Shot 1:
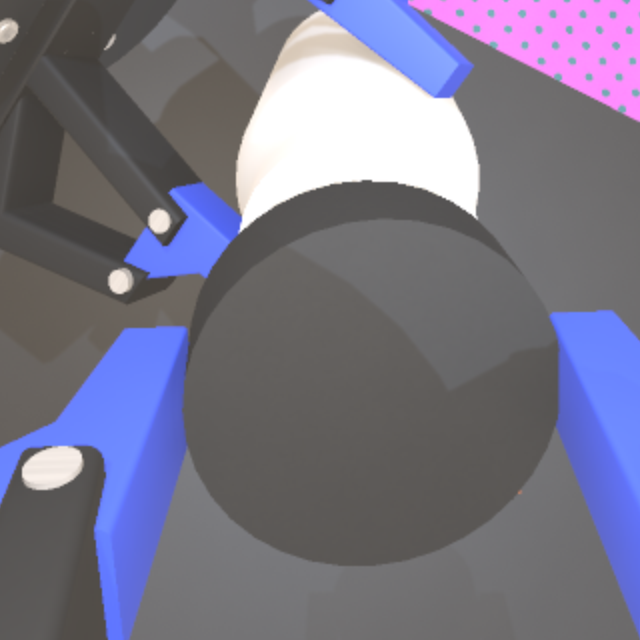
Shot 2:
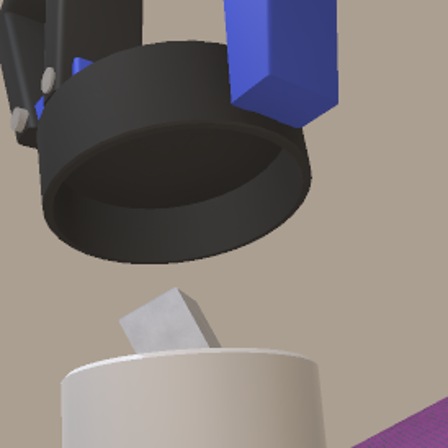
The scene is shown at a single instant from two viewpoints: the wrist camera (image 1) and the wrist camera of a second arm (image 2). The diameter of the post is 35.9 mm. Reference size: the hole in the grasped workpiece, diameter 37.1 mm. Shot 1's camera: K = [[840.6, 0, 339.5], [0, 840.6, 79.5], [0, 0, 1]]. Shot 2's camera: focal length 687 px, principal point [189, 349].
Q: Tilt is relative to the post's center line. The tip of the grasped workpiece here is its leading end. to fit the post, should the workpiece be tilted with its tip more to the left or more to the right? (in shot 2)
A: left

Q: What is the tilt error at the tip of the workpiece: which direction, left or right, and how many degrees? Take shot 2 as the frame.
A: Right, 4°

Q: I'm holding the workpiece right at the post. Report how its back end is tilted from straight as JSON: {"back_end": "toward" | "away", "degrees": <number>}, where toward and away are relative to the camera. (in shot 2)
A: {"back_end": "away", "degrees": 6}

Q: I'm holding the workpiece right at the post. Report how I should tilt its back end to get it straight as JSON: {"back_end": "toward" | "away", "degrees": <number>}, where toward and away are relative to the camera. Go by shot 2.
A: {"back_end": "toward", "degrees": 6}
